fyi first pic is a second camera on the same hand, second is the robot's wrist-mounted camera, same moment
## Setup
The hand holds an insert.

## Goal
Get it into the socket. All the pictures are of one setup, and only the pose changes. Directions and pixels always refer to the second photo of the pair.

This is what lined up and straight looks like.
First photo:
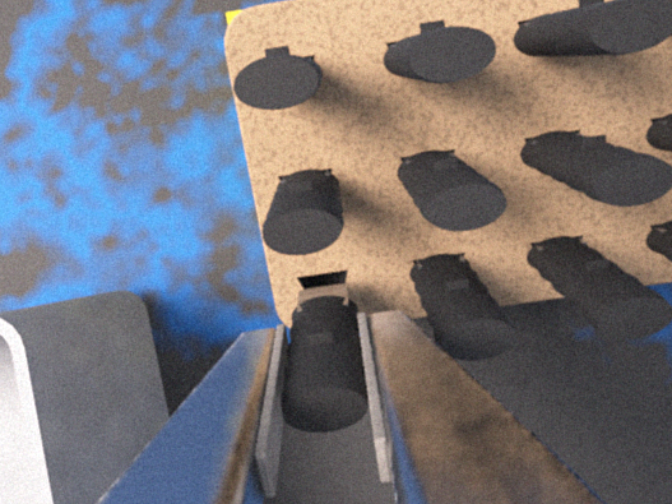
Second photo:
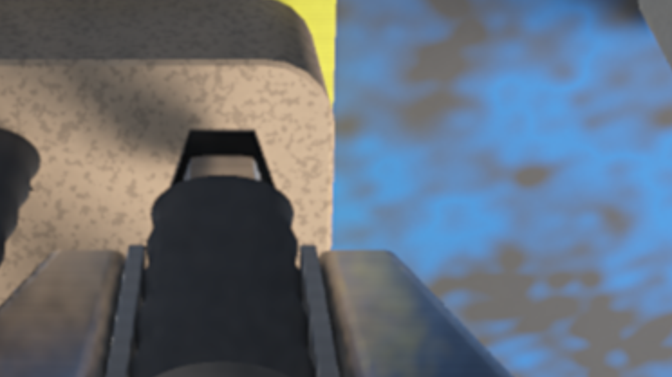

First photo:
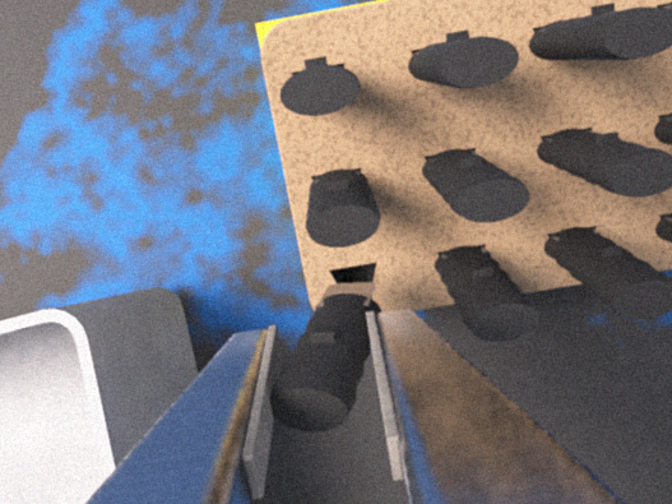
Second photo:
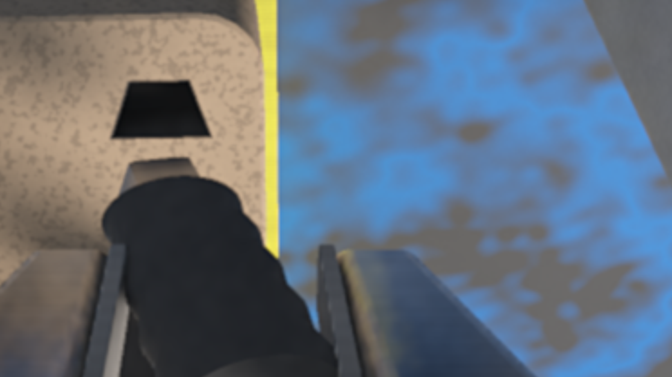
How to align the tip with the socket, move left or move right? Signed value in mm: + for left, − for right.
0.5
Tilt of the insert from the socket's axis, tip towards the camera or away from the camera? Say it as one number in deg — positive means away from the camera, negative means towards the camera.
2
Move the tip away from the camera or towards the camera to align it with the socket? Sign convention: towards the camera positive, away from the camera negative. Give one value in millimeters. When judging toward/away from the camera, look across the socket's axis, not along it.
2.8
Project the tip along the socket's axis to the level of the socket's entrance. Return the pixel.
[160, 131]

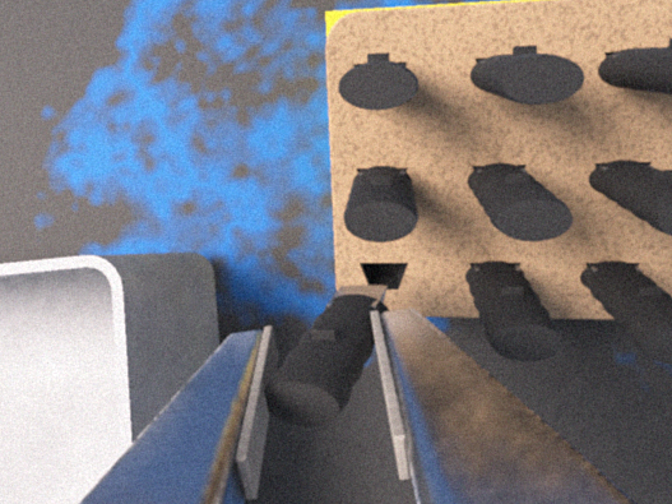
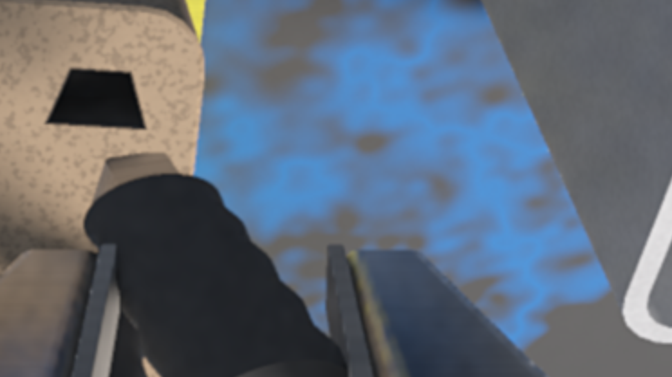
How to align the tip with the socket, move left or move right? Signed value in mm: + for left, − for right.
2.9
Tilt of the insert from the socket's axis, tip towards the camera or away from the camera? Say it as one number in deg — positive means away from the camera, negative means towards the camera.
-2
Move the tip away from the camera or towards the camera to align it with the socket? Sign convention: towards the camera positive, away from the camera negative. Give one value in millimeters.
2.9
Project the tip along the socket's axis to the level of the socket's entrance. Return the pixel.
[123, 119]

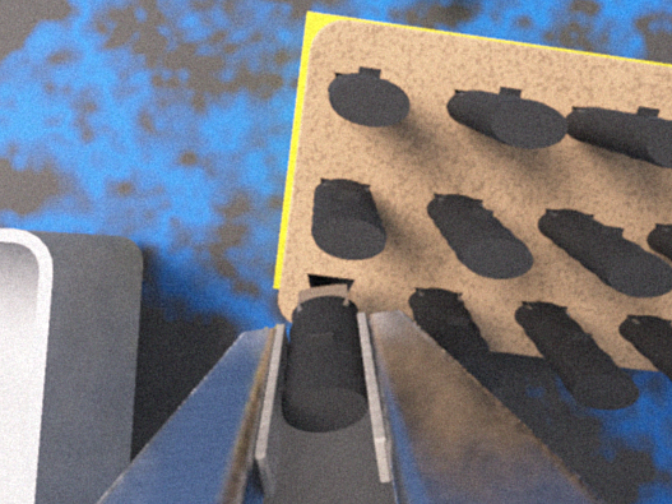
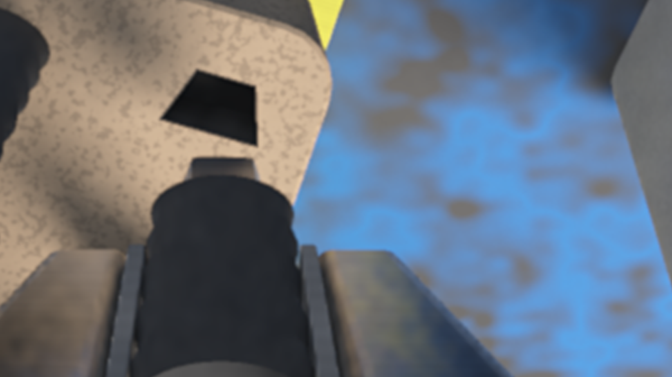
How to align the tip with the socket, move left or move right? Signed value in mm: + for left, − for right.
0.6
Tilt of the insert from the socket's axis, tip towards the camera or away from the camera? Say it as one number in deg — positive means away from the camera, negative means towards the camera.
0
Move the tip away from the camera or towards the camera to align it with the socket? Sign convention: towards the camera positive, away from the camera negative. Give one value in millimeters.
4.0
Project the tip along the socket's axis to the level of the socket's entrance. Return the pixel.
[222, 136]

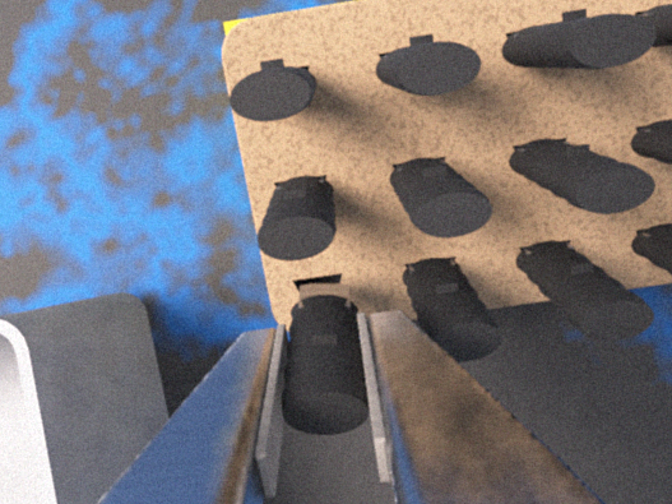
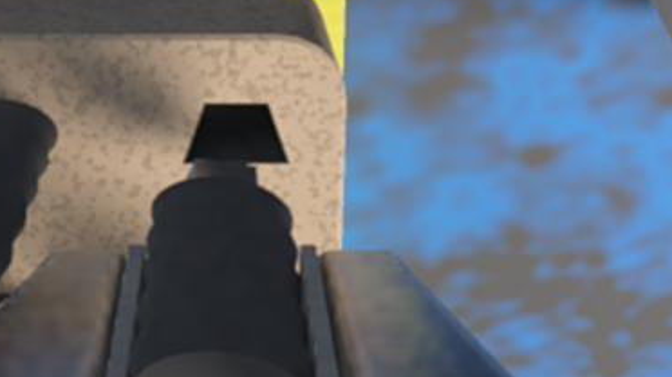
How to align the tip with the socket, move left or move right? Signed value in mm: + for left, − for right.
-1.7
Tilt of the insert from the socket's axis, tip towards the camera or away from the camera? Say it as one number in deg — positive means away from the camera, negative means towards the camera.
2
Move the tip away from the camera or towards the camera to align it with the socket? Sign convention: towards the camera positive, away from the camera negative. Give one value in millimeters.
2.6
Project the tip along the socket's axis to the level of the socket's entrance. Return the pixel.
[222, 154]
